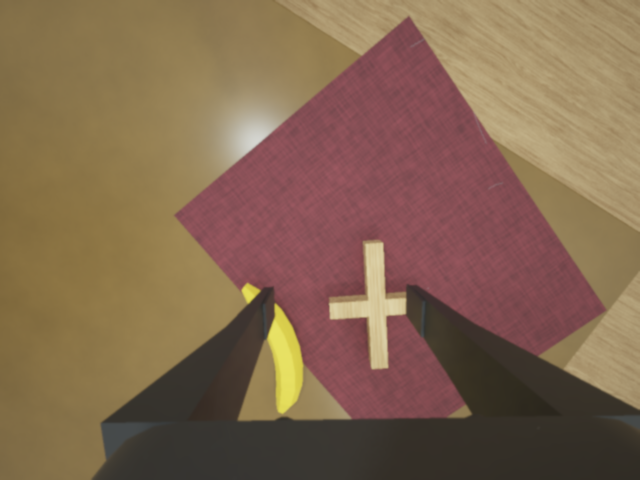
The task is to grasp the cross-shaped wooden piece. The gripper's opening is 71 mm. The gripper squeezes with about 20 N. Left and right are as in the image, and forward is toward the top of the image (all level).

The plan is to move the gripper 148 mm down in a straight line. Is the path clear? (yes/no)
no
